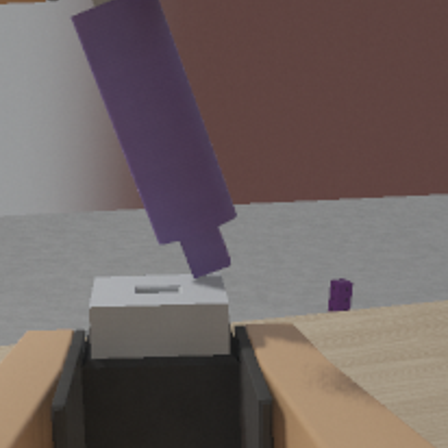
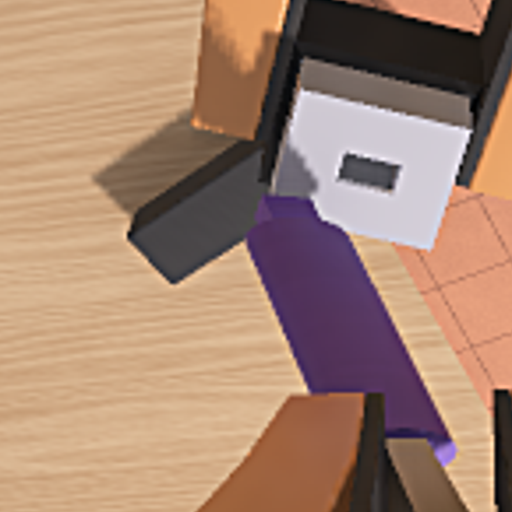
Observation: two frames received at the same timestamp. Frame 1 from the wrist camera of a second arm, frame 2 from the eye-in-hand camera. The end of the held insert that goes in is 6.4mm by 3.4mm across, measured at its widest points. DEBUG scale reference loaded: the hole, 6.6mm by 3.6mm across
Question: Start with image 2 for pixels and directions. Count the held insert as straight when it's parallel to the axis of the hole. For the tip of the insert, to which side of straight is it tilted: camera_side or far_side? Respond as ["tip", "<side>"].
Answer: ["tip", "camera_side"]
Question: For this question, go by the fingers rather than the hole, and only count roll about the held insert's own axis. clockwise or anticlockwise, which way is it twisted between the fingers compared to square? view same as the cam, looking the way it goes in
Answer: clockwise
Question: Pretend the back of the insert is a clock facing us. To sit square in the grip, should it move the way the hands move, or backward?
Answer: It should move backward, 21°.
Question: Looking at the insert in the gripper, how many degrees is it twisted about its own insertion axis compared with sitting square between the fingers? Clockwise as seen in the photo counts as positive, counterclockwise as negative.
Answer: 21°
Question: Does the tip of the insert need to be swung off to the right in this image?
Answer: Yes.
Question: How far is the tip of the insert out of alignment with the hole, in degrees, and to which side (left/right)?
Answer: 19 degrees, left
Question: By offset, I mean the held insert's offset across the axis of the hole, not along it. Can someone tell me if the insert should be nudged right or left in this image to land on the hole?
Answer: It should be nudged right.
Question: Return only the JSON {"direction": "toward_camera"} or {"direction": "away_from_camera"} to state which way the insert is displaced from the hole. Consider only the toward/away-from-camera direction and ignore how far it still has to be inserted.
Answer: {"direction": "away_from_camera"}
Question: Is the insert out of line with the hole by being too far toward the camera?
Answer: No
